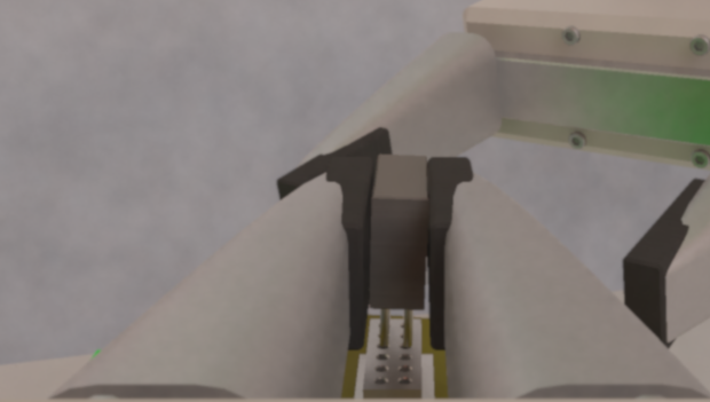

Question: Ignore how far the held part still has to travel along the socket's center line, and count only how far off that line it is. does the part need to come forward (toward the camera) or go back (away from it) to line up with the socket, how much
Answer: forward, 4.7 mm
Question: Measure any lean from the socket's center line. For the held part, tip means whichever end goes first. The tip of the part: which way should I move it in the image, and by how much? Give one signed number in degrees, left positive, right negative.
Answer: -2°
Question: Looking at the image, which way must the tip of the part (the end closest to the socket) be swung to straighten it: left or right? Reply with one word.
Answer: right
